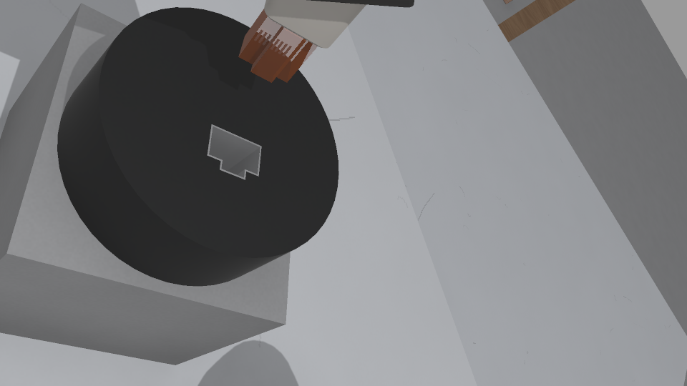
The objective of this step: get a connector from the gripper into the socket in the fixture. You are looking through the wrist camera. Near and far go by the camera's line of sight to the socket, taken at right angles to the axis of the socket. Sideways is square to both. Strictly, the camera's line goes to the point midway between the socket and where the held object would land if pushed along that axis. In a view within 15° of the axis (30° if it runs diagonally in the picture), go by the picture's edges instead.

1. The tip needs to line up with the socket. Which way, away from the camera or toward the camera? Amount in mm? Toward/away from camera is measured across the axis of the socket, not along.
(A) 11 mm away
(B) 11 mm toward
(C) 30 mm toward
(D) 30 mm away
B

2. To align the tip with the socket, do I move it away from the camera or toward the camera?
toward

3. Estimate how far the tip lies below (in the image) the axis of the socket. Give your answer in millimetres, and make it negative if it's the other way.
-11

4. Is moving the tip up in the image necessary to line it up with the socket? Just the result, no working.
no

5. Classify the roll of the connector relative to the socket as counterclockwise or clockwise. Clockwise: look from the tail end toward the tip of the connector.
clockwise

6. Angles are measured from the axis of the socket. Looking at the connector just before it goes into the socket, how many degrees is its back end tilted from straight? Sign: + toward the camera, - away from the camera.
+2.6°

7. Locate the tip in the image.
(265, 60)

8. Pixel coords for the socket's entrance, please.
(235, 150)

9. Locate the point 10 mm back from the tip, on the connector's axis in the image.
(287, 31)

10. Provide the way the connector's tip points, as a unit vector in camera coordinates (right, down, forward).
[-0.55, 0.43, 0.72]

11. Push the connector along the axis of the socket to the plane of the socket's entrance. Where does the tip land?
(231, 89)

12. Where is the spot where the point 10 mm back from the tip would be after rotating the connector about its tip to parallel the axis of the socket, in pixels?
(293, 35)

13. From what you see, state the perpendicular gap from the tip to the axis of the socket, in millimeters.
16
